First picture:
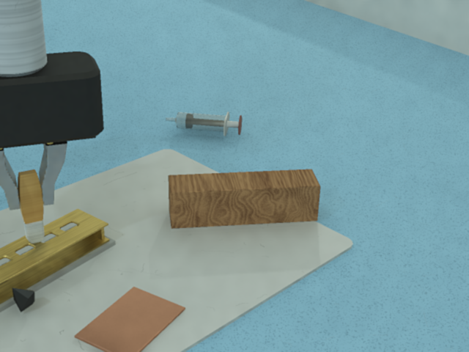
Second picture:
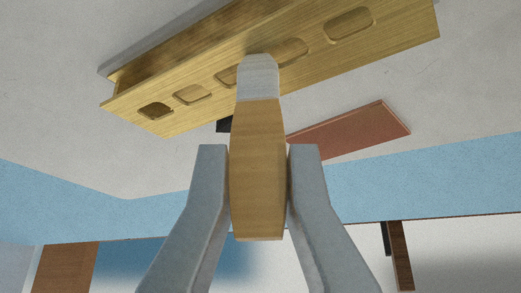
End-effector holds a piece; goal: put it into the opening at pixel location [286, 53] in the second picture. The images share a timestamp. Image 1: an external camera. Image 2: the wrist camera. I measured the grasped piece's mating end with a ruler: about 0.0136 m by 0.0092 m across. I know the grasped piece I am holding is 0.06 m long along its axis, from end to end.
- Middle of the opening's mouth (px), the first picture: [47, 237]
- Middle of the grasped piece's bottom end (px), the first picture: [35, 240]
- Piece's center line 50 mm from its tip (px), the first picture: [28, 184]
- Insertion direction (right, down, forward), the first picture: [-0.02, 0.88, 0.47]
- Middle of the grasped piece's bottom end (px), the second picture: [258, 59]
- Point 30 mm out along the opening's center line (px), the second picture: [290, 131]
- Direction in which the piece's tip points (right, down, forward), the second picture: [-0.01, -0.90, 0.44]
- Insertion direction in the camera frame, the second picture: [-0.01, -0.89, 0.45]
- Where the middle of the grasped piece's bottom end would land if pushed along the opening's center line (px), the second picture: [258, 59]
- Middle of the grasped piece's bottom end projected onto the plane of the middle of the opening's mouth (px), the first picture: [35, 240]

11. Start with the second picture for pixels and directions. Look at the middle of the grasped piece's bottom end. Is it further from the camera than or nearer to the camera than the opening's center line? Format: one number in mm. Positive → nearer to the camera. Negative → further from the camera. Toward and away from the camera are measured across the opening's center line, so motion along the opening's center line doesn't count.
-2.2

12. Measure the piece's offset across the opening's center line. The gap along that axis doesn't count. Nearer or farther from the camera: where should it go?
nearer

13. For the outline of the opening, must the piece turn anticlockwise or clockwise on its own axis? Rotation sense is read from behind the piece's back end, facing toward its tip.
Anticlockwise

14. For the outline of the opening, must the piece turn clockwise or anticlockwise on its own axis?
Anticlockwise

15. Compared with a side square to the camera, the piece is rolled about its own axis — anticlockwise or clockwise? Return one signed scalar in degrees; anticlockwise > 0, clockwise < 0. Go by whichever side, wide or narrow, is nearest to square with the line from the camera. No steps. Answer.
9

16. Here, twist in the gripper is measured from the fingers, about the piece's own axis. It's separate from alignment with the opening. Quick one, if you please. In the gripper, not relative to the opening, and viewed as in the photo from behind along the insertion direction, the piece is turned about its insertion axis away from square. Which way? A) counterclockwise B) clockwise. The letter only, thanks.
A

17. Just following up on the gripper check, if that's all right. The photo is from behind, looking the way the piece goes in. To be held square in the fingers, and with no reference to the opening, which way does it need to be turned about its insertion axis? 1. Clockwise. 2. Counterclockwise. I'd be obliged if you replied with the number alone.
1

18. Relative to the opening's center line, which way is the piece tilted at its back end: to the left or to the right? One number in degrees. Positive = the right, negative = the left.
0
